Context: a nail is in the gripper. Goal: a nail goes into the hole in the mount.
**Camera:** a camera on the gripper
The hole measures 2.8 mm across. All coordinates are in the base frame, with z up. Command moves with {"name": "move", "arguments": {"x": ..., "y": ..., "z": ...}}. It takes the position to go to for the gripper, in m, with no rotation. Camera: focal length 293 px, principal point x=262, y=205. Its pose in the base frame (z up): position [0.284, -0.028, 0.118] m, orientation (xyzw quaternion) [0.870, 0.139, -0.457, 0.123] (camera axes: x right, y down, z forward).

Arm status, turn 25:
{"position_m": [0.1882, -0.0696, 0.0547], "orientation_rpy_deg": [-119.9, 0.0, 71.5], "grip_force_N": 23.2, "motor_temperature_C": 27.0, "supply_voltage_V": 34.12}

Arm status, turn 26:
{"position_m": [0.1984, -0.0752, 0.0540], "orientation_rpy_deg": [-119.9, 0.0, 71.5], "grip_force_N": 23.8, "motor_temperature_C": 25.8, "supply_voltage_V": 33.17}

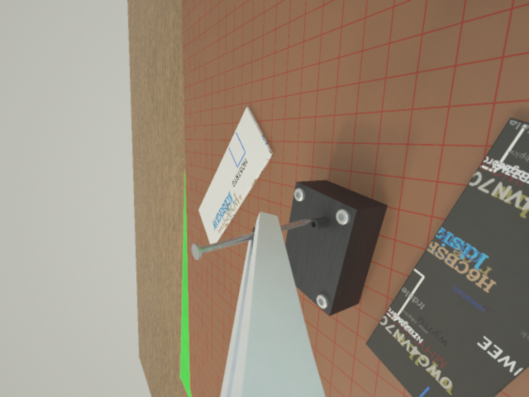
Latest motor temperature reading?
25.8 C

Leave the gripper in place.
{"name": "move", "arguments": {"x": 0.1984, "y": -0.0752, "z": 0.0540}}

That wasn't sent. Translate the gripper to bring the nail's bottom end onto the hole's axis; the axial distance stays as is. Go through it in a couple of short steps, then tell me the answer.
Now at [0.1984, -0.0752, 0.0540]
Move by [-0.0047, -0.0051, 0.0000]
x: 0.1984 - 0.0047 = 0.1937
y: -0.0752 - 0.0051 = -0.0803
z: 0.0540 + 0.0000 = 0.0540
Answer: {"name": "move", "arguments": {"x": 0.1937, "y": -0.0803, "z": 0.0540}}
